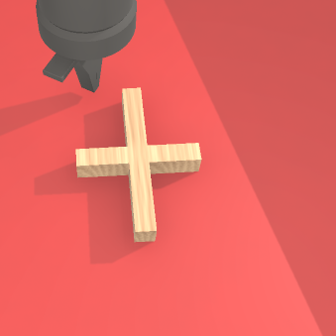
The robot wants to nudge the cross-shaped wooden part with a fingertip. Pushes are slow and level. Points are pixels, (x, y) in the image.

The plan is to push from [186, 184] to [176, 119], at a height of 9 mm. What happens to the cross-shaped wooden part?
It slides, and turns counterclockwise by about 45° (seen from above).
